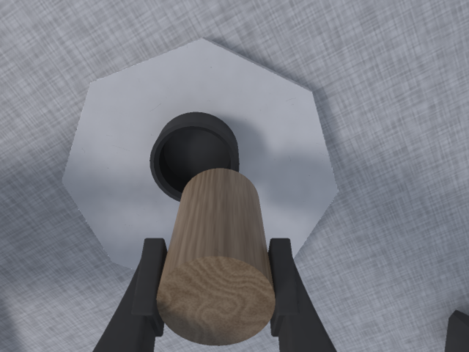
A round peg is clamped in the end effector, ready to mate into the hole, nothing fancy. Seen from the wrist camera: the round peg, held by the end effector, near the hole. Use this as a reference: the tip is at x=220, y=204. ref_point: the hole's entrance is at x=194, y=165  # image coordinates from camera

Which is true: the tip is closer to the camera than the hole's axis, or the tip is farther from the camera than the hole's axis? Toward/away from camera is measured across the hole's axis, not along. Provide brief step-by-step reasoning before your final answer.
Tip at x=220, y=204, hole at x=194, y=165
Gap along the axis ≈ 19.8 mm
Pushed straight in, it lands at x=221, y=182
Its miss has a component of 13.6 px farther from the camera
Scale that way ≈ 2.03 px/mm
Offset = 13.6 / 2.03 = 6.7 mm
Answer: farther

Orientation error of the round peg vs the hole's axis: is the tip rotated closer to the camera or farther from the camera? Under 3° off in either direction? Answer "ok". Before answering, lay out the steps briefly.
Tip at x=220, y=204
50 mm back along its center line: x=216, y=292
If it were straight, that would be at x=216, y=292
The difference has a component of 0.0 px closer to the camera
At about 2.78 px/mm, that's 0.0 / 2.78 = 0.0 mm
Its rear end leans asin(0.0 / 50) = 0° that way
Answer: ok

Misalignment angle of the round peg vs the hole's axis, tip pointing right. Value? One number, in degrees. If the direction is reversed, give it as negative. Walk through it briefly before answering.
Tip at x=220, y=204
50 mm back along its center line: x=216, y=292
If it were straight, that would be at x=216, y=292
The difference has a component of 0.0 px left
At about 3.59 px/mm, that's 0.0 / 3.59 = 0.0 mm
Its rear end leans asin(0.0 / 50) = 0° that way
Answer: 0
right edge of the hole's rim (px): x=230, y=170
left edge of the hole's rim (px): x=158, y=161
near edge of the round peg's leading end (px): x=225, y=168
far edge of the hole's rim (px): x=191, y=197
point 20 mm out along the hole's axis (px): x=190, y=185
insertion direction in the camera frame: [0.00, -0.43, 0.90]
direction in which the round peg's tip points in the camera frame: [0.00, -0.43, 0.90]
